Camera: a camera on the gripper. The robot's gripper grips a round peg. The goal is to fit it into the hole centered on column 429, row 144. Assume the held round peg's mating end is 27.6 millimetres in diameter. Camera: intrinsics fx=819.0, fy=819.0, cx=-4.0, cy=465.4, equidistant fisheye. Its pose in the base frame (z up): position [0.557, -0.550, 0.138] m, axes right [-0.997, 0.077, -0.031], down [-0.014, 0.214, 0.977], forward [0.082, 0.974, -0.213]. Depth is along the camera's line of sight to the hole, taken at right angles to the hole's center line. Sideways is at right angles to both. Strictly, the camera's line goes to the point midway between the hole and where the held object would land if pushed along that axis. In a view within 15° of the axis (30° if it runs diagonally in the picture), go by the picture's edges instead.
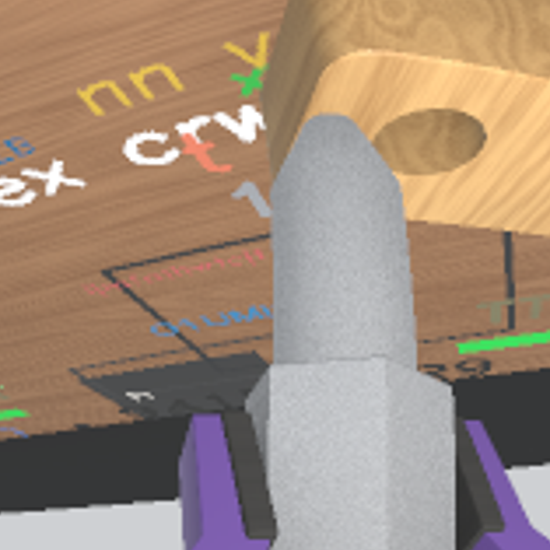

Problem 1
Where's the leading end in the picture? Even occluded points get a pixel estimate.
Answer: (330, 130)
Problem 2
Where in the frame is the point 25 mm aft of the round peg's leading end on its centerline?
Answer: (339, 230)
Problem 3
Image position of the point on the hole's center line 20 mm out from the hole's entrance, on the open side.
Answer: (446, 219)
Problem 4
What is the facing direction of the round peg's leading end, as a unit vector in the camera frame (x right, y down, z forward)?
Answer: [0.10, -0.97, 0.21]
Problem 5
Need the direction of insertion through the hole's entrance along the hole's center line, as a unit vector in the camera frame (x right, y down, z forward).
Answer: [0.03, -0.98, 0.21]
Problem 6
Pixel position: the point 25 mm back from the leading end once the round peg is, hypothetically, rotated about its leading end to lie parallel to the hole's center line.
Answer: (347, 231)
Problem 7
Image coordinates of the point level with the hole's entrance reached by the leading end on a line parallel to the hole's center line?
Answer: (328, 119)
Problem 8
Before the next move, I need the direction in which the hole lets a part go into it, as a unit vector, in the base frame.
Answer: [0.00, 0.00, -1.00]
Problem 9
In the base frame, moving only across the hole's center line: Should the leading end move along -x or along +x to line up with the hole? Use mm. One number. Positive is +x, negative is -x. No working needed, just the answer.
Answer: -26.4
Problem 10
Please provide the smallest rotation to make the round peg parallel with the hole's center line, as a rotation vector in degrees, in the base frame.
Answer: [0, -4, 0]
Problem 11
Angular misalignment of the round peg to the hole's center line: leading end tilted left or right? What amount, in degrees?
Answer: 4° right
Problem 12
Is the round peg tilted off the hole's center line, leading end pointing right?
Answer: yes
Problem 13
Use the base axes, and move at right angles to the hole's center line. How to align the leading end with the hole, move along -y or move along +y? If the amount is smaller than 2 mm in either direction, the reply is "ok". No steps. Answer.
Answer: +y
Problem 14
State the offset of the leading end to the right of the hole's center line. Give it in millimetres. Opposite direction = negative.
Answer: -21.5
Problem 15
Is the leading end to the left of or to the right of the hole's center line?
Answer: left
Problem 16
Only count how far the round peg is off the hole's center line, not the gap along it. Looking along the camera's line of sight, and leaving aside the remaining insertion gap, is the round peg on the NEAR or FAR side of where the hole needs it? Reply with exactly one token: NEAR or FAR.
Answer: NEAR
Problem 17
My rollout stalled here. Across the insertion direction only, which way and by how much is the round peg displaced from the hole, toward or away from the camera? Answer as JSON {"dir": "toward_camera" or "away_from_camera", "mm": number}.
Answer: {"dir": "toward_camera", "mm": 16.0}
